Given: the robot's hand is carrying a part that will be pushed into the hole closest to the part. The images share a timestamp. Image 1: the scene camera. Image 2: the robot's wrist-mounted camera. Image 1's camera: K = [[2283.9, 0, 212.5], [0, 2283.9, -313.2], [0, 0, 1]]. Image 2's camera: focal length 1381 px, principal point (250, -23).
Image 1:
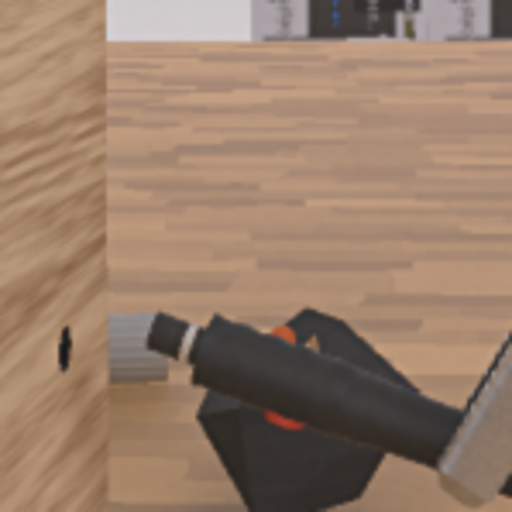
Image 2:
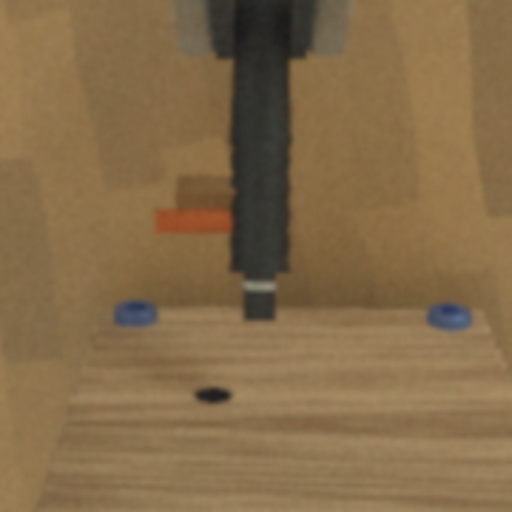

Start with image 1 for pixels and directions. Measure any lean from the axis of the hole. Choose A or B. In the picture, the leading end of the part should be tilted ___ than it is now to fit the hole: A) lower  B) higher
A
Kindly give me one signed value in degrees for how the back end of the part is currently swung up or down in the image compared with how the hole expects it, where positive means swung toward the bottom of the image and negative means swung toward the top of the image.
+17°
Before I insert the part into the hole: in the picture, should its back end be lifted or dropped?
Lifted
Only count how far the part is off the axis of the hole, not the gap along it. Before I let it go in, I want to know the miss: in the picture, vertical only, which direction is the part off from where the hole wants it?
Up
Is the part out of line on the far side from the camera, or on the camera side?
On the camera side, 6.4 mm.
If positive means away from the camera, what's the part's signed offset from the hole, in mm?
-6.4 mm
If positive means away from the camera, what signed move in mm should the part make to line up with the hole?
+6.4 mm
